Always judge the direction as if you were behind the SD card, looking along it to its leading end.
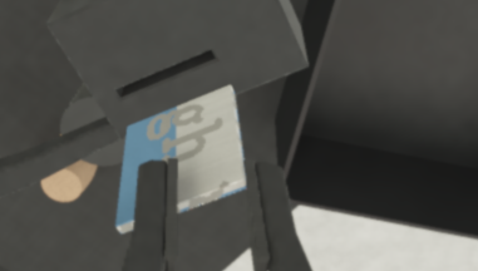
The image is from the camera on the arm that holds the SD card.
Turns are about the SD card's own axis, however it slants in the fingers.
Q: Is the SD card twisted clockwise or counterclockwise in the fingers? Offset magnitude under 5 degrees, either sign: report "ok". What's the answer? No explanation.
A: Counterclockwise
